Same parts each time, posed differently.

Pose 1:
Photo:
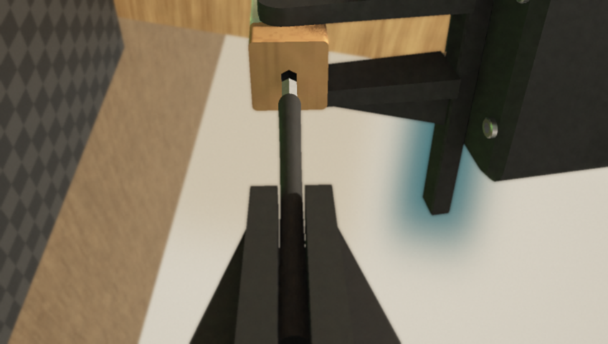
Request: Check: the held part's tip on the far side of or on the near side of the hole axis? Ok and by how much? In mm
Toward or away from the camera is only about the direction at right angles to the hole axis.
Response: 0.0 mm
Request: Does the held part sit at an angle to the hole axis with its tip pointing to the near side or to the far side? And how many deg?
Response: 0°
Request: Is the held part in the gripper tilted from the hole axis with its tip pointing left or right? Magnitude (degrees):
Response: 0°
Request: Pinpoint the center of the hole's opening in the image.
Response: [289, 77]
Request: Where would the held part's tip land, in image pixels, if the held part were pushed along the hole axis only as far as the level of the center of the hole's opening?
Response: [289, 77]

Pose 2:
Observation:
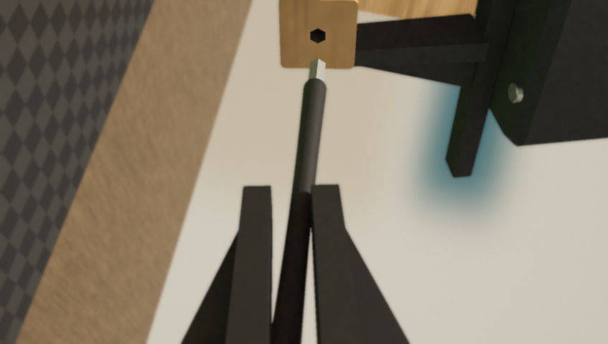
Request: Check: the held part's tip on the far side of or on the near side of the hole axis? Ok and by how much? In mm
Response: 0.0 mm
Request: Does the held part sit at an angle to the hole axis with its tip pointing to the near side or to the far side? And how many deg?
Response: near side, 4°
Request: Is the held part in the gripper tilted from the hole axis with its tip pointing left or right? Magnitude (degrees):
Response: right, 4°
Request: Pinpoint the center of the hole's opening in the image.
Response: [317, 35]
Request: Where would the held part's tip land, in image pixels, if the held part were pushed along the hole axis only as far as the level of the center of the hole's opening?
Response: [318, 36]

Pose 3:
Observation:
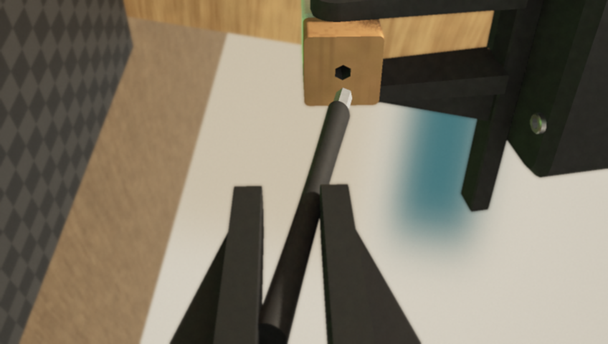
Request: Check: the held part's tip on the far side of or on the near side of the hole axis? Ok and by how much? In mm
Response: far side, 2.6 mm
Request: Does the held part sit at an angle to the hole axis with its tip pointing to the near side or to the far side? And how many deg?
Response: far side, 5°
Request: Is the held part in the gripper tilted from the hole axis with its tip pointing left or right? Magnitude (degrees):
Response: right, 13°
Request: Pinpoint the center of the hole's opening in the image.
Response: [342, 72]
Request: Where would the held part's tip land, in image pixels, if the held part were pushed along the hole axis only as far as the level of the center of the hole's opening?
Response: [342, 83]

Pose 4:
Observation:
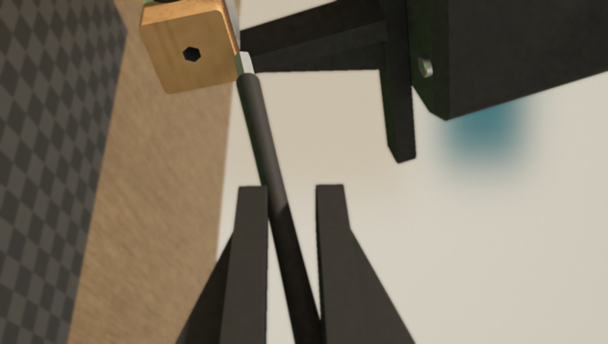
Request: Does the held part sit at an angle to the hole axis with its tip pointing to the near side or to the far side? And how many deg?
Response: near side, 8°
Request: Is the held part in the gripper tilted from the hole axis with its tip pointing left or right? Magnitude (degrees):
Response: left, 8°
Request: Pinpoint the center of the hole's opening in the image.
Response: [191, 54]
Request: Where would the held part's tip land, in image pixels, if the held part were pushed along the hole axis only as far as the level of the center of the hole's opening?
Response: [241, 52]

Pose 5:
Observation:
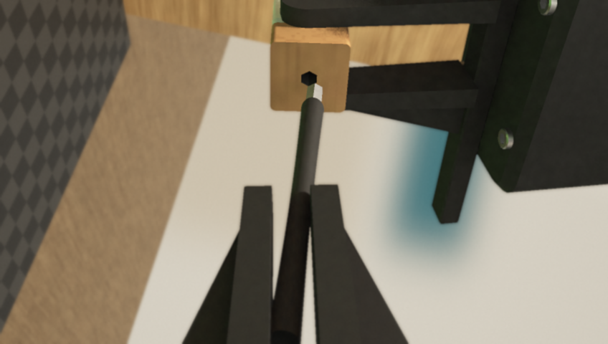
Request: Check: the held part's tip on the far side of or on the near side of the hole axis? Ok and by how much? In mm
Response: far side, 1.0 mm
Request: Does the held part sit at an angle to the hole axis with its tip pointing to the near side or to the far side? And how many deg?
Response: far side, 2°
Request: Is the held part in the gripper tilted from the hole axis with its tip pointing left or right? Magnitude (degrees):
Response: right, 5°
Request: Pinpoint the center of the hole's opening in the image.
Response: [309, 78]
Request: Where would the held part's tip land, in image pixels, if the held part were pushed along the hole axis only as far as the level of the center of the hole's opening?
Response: [314, 82]

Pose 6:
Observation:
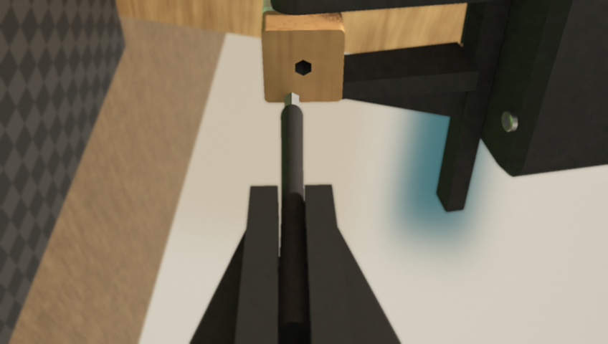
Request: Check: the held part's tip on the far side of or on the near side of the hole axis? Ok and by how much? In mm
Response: far side, 7.3 mm
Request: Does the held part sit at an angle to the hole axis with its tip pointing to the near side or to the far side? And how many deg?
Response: far side, 5°
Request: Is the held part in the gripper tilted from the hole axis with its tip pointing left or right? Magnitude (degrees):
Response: 0°
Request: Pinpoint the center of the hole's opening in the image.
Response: [303, 67]
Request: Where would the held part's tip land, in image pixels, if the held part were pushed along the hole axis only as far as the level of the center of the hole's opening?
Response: [291, 98]

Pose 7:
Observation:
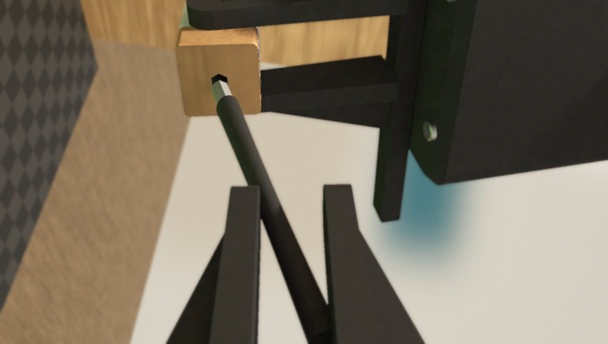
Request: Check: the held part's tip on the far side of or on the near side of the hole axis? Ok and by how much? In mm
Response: 0.0 mm
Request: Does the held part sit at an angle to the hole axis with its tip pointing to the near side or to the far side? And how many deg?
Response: near side, 1°
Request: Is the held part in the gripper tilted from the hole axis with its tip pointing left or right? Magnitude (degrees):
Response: left, 16°
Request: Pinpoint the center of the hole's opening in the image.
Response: [219, 81]
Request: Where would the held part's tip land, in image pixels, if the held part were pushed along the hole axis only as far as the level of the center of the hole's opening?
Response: [219, 81]

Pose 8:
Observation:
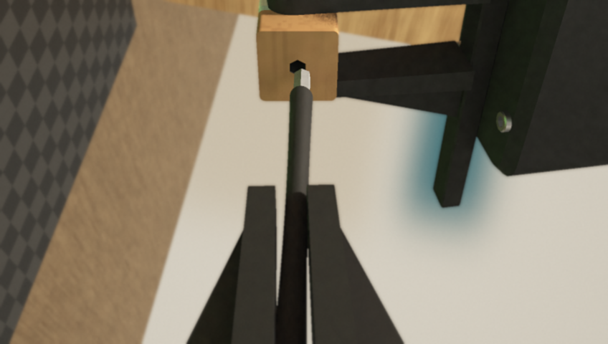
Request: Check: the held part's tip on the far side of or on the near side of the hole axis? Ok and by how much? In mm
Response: far side, 1.0 mm
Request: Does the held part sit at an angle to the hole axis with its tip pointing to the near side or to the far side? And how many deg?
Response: near side, 2°
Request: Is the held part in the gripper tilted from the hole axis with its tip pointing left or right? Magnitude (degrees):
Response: right, 2°
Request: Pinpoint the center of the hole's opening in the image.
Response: [297, 67]
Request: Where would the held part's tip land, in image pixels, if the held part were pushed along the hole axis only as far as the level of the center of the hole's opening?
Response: [302, 71]
